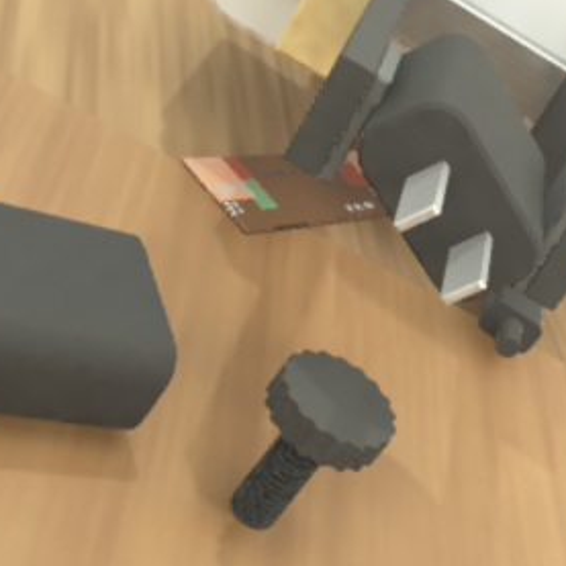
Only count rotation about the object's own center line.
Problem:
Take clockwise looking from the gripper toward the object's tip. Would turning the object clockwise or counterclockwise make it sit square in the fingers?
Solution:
Clockwise
